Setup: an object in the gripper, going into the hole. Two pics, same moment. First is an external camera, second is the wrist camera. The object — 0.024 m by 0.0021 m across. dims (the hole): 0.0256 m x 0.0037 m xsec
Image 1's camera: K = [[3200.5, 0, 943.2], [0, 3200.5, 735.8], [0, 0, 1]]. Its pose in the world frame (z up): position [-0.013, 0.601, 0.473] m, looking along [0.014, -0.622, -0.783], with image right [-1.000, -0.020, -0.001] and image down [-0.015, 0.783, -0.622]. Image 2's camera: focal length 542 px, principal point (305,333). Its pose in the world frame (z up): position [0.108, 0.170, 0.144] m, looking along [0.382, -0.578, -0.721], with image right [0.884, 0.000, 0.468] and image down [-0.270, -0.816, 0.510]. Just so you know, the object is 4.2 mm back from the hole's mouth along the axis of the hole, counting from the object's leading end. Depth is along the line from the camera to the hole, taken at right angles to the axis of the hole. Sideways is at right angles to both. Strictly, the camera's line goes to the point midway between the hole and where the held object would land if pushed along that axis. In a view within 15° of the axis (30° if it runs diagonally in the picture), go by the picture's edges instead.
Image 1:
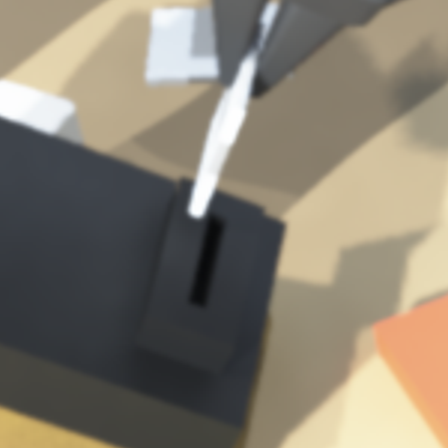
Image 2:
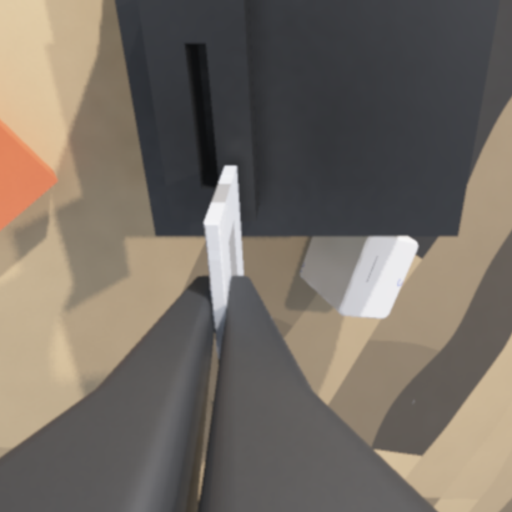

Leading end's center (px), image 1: (206,170)
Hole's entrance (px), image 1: (207,259)
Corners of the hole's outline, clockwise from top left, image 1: (209,211), (227,218), (206,309), (187,302)
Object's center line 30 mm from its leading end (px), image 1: (246,71)
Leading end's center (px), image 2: (235,227)
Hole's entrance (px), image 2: (203,121)
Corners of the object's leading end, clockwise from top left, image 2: (225,165), (236,165), (244,282), (234,282)
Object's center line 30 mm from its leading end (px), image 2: (220,296)
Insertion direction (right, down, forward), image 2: [0.00, -0.58, 0.82]
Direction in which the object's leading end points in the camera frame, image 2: [-0.04, -0.51, 0.86]
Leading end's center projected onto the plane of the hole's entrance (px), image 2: (237,219)
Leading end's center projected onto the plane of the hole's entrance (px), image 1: (199,184)
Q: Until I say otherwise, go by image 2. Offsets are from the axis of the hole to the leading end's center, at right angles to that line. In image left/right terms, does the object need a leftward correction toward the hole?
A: Yes
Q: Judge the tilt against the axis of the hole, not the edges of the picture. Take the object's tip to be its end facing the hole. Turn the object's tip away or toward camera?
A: toward
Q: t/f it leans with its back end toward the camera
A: true
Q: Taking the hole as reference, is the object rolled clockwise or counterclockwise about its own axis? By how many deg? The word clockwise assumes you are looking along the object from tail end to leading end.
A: 0°
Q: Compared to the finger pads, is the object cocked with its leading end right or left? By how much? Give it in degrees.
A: Left, 2°
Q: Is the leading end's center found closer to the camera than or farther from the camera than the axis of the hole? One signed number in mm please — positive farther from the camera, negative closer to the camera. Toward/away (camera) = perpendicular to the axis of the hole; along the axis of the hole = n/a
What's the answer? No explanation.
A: 15
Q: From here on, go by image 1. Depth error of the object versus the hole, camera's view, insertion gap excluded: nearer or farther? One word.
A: farther
